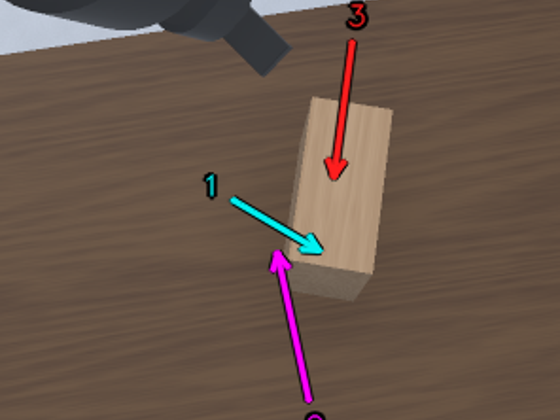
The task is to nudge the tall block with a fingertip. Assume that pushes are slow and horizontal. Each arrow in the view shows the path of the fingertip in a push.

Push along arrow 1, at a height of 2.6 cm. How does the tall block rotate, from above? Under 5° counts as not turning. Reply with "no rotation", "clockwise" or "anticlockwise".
anticlockwise
